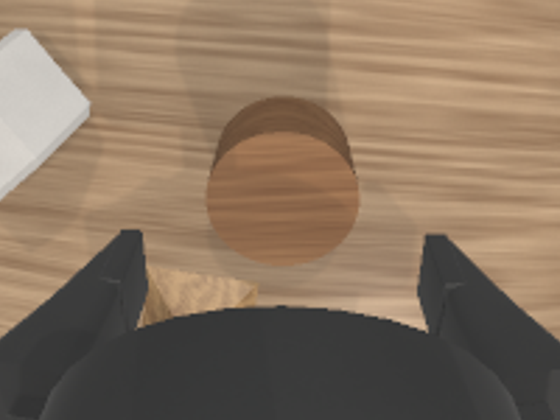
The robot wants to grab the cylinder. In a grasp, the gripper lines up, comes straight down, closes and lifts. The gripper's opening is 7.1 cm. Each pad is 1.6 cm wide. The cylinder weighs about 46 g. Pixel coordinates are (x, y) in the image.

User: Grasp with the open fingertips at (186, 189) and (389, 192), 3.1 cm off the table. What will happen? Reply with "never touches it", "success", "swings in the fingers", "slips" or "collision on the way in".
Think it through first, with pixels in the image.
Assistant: Way in: clear.
The fingers overlap it by 0.5 cm from their tips.
Width at the pads: 5.2 cm
Once gripped, the pads press on it head-on.
Weight: about 46 g
Center of mass: (283, 179), 0.2 cm horizontally from the middle of where it's gripped
The pads can hold that.
Answer: success
